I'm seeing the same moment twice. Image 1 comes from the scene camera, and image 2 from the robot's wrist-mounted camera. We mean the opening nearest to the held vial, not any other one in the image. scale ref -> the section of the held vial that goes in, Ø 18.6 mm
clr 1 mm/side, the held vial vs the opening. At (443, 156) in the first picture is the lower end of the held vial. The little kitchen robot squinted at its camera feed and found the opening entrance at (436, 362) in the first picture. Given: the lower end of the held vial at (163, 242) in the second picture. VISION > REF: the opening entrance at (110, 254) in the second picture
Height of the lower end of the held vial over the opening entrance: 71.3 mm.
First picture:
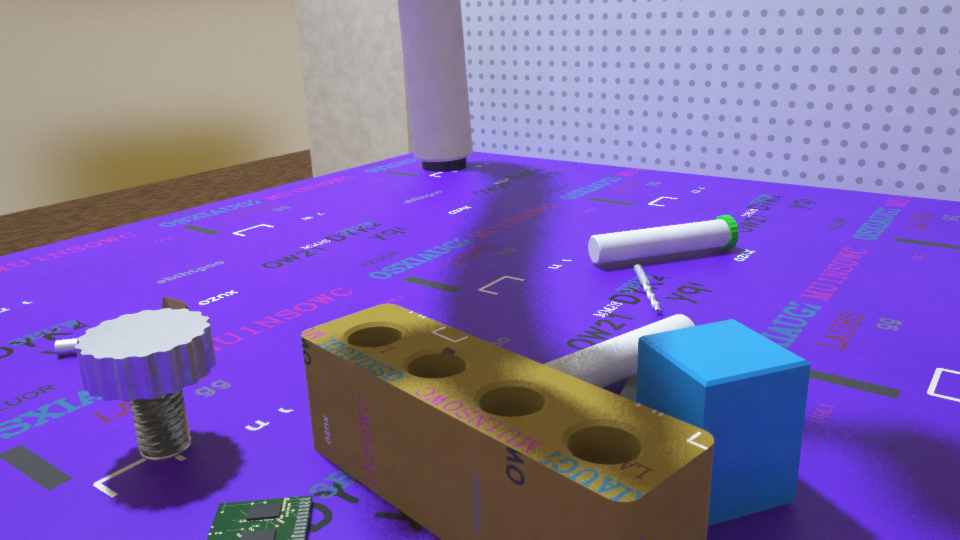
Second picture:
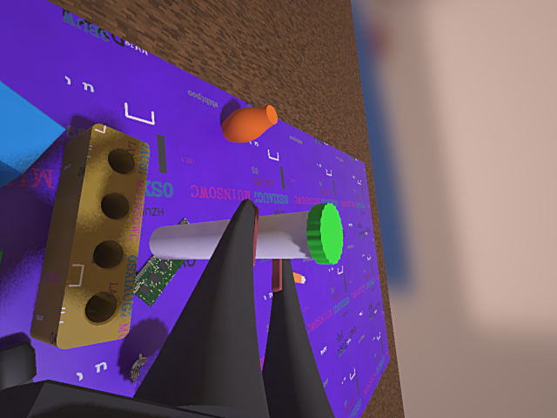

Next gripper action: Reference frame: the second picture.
Swing the held vial's back end 2° towards the camera, pivoting on its tip. Shift the held vial 4.1 mm down in the image and 4.2 mm away from the camera. Then push it straight in.
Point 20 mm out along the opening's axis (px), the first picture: (433, 308)
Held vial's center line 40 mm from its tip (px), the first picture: (431, 24)
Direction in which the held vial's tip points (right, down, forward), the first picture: [0.08, 0.94, 0.33]
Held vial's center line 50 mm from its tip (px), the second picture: (230, 239)
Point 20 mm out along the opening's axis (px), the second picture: (124, 253)
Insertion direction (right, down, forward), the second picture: [-0.83, 0.13, 0.55]
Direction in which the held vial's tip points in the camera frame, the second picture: [-0.85, 0.10, 0.52]
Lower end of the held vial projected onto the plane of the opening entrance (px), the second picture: (103, 249)
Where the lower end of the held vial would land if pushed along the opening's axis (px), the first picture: (453, 361)
